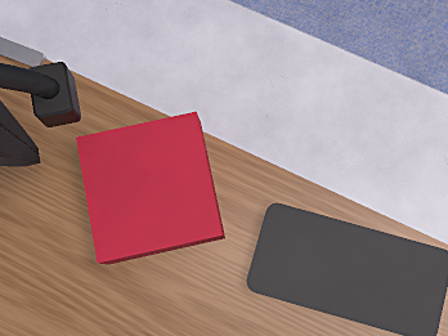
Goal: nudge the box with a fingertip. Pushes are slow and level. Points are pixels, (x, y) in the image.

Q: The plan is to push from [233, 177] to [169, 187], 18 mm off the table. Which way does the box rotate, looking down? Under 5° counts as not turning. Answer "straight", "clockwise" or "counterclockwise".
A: straight
